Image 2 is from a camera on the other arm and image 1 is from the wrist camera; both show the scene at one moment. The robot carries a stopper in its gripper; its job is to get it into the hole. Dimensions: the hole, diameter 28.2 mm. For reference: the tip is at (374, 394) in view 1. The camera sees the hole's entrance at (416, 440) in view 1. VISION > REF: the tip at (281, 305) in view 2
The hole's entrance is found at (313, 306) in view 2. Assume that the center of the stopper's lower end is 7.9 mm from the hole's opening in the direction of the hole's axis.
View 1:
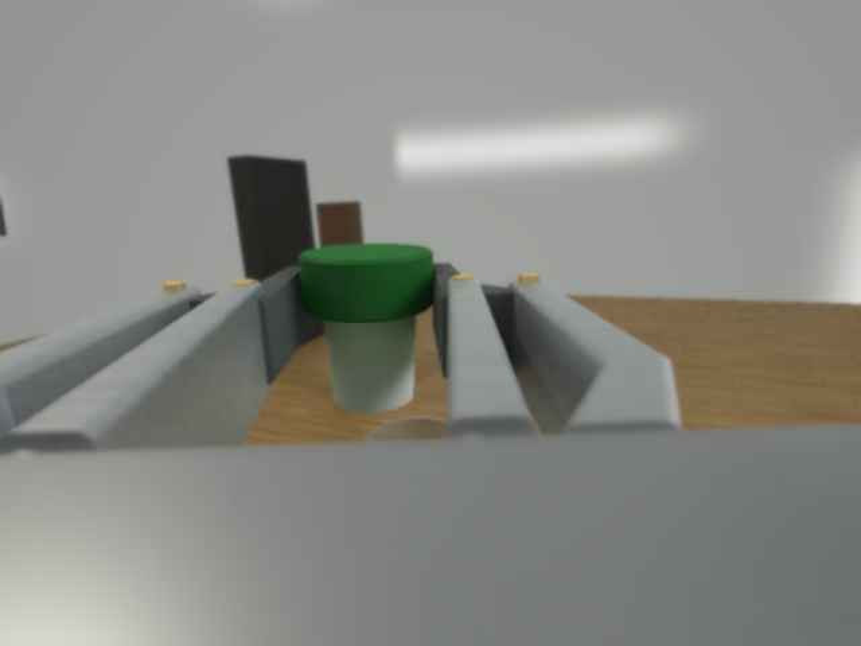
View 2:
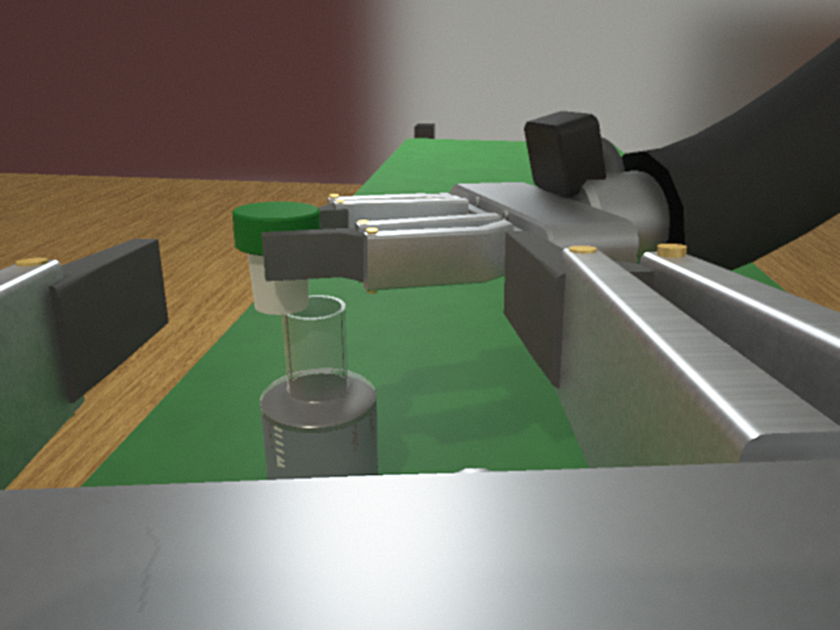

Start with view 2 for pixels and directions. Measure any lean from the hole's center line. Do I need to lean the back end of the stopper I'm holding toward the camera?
Yes.

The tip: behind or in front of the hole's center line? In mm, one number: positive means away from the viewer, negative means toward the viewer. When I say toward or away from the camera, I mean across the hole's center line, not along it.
-14.9

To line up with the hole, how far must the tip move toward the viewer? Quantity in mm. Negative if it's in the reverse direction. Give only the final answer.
-14.9

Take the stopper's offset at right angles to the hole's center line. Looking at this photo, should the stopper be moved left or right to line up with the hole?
It should be moved right.

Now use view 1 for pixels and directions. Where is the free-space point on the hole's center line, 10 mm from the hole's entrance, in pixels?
(414, 408)

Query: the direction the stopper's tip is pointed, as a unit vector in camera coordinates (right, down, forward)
[0.01, 0.96, 0.28]

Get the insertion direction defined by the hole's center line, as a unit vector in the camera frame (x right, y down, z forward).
[0.05, 0.97, 0.25]

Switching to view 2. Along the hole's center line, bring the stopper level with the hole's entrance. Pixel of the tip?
(282, 320)

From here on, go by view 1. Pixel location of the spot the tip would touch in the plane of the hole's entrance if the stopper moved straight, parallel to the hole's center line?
(376, 417)

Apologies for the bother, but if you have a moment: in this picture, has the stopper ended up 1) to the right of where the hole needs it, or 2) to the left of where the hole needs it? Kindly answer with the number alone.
2

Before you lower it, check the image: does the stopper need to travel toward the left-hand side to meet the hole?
No
